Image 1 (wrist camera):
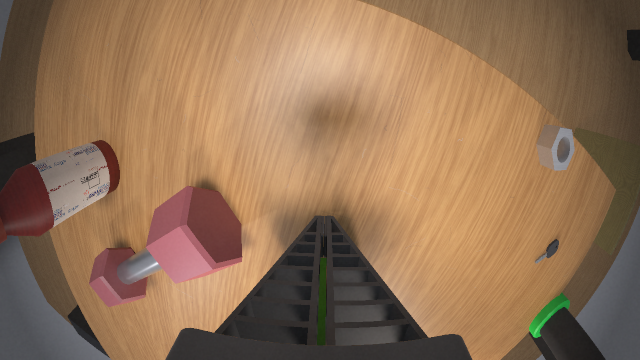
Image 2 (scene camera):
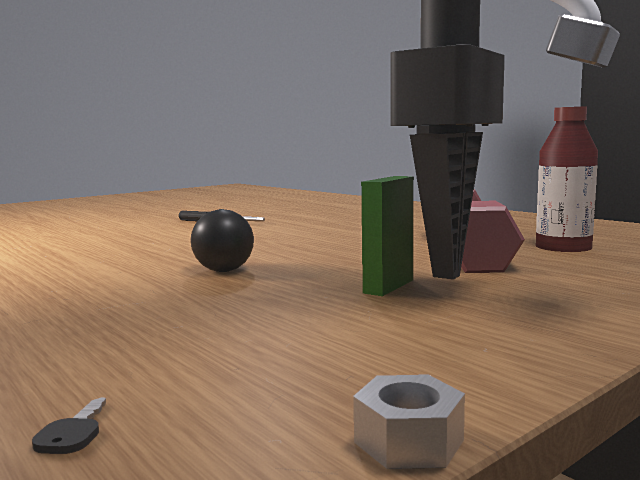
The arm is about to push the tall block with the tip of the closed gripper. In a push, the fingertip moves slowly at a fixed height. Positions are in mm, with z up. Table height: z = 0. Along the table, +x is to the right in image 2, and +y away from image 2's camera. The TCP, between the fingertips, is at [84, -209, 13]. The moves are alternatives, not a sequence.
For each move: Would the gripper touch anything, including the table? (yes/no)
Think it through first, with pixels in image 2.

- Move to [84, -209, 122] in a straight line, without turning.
Path of the gripper's tip: [446, 276] to [448, 131]
Height above the table: 13 mm to 122 mm
Nothing is in the way.
Answer: no

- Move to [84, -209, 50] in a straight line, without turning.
Path of the gripper's tip: [446, 276] to [447, 228]
Height above the table: 13 mm to 50 mm
Nothing is in the way.
Answer: no

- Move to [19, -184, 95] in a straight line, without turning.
Path of the gripper's tip: [446, 276] to [357, 168]
Height above the table: 13 mm to 95 mm
After 45 mm, a finger hits the tall block at [398, 179].
Answer: yes
